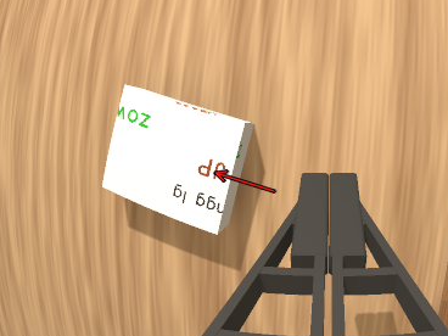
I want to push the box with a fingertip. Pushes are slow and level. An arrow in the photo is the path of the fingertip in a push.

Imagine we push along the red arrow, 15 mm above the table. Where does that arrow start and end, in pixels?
From [274, 191] to [216, 173]

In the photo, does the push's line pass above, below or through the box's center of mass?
Through it

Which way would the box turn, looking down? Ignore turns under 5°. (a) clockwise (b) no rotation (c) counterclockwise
b
